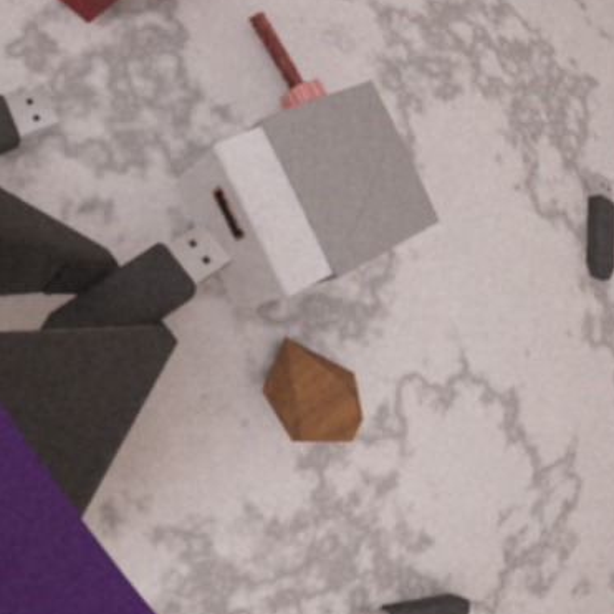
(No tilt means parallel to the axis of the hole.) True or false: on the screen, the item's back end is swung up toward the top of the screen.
False
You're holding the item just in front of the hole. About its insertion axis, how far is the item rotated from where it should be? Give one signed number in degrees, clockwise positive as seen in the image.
-17.2°
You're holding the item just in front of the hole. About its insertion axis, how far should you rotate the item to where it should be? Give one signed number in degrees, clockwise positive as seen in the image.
+17.2°
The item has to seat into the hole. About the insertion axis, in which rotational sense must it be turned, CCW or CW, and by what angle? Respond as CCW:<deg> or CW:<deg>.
CW:17.2
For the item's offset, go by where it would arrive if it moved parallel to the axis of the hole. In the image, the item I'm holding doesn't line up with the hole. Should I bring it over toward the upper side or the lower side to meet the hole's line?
upper
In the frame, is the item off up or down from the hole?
down
